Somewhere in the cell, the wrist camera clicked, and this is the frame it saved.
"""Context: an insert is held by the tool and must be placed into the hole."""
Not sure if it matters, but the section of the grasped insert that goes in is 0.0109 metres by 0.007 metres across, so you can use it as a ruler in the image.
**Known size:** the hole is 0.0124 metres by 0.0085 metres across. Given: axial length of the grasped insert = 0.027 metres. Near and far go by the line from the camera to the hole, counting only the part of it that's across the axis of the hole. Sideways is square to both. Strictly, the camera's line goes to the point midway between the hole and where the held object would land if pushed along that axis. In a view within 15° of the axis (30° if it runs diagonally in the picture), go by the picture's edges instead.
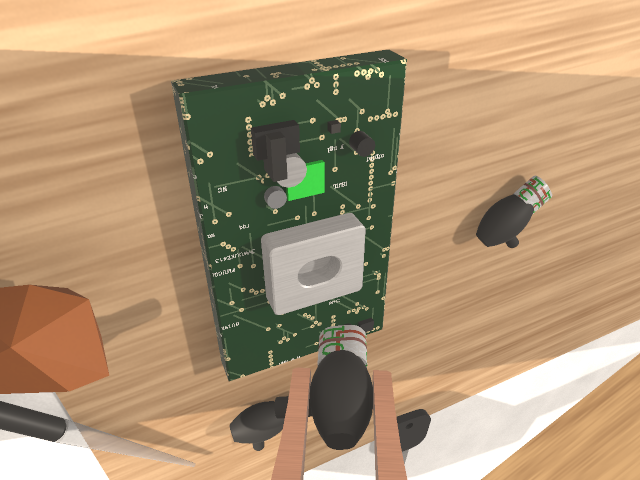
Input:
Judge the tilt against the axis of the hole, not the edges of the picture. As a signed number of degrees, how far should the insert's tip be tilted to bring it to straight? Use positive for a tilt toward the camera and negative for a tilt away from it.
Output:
+12°
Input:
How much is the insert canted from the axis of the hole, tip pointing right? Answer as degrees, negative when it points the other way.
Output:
24
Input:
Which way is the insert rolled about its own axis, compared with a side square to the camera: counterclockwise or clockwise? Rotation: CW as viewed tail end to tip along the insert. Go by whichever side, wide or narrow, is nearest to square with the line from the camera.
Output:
counterclockwise
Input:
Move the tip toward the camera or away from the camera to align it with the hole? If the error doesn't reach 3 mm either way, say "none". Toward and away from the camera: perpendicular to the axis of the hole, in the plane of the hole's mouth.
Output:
none
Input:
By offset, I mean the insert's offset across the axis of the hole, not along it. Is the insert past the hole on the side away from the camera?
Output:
No
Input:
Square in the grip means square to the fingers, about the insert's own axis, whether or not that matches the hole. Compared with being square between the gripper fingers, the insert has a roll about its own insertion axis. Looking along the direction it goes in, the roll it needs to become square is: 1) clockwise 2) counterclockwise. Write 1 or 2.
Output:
1
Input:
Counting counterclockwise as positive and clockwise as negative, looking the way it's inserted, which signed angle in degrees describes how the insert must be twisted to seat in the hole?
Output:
-9°
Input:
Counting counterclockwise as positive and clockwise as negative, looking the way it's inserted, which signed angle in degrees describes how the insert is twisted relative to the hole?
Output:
9°
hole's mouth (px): (320,272)
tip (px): (342,335)
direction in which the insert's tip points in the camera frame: [0.05, -0.58, 0.81]
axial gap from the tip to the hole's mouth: 23.3 mm
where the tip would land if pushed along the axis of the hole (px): (304,276)
